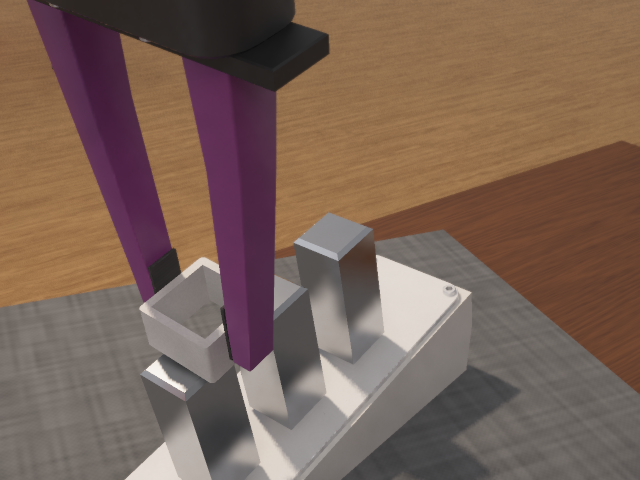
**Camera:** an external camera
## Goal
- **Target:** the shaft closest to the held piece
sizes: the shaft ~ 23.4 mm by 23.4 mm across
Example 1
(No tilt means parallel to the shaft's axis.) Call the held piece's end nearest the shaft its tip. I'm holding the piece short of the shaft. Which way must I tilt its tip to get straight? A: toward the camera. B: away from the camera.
A

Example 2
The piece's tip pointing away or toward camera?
away

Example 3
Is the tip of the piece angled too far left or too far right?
Too far left

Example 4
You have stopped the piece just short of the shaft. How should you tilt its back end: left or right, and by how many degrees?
Left, 3°

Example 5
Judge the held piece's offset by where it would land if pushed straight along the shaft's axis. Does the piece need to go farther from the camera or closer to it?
Closer to the camera, by 7.6 mm.

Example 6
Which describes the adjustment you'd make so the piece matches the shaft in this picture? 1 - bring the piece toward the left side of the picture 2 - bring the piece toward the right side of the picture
1

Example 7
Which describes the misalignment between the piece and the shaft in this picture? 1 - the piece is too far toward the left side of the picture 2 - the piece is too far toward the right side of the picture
2

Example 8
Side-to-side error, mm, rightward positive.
11.4 mm
